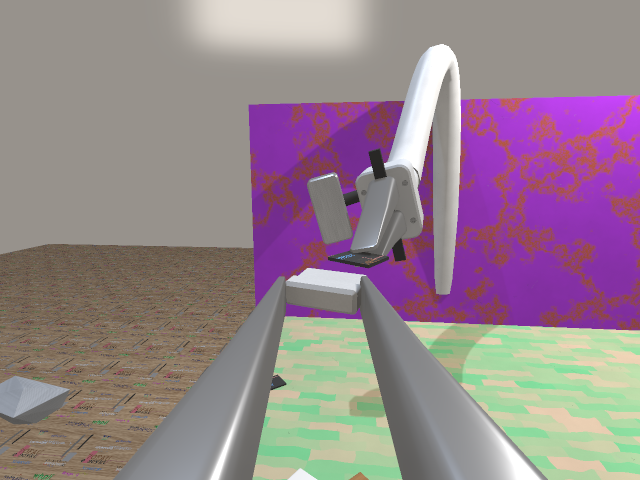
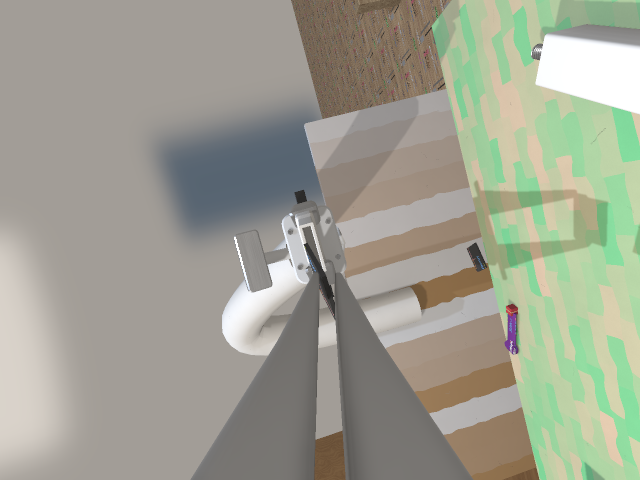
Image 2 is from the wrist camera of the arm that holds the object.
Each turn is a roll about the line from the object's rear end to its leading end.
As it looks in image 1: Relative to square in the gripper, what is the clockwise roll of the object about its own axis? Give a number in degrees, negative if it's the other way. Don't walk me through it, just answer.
15
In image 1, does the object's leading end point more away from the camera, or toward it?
toward
